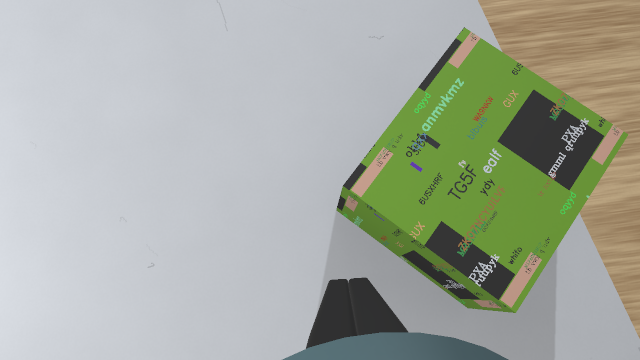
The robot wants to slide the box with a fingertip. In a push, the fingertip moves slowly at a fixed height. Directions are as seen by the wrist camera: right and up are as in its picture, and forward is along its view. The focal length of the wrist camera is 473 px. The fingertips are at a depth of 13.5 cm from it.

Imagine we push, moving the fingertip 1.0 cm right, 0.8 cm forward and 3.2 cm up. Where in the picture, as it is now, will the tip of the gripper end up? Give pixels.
(379, 178)

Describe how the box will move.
It slides, and turns clockwise by about 15° (seen from above).

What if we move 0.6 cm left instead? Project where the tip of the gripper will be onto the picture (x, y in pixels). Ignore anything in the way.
(326, 289)
